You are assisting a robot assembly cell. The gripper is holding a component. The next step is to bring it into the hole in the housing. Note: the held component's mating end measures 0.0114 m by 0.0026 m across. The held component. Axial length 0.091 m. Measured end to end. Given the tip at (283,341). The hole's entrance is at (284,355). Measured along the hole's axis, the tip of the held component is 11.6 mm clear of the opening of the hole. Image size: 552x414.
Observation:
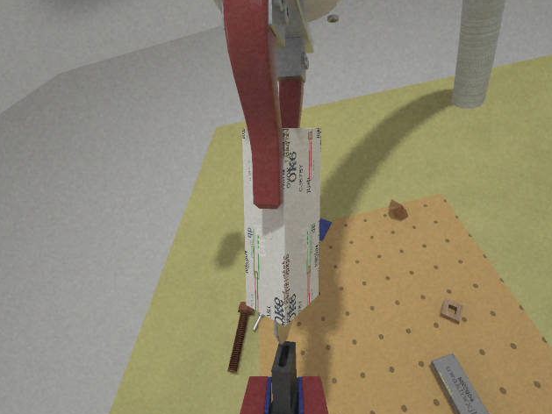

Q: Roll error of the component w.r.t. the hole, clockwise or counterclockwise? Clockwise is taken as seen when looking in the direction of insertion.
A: Clockwise
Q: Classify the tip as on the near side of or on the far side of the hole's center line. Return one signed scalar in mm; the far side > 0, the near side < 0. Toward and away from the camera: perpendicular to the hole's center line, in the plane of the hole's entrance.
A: -5
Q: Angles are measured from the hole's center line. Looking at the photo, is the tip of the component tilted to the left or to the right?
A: To the left.
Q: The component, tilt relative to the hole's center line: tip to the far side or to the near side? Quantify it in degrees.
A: 0°
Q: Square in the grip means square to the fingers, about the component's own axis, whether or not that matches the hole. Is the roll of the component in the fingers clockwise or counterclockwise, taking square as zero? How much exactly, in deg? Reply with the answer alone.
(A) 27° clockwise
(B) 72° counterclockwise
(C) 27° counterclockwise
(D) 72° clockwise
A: A
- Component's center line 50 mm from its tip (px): (283,229)
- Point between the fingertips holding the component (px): (280,196)
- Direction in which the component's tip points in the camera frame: [0.00, 0.99, 0.13]
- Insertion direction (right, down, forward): [0.03, 0.99, 0.13]
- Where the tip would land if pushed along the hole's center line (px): (284,365)
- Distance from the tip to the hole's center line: 5 mm
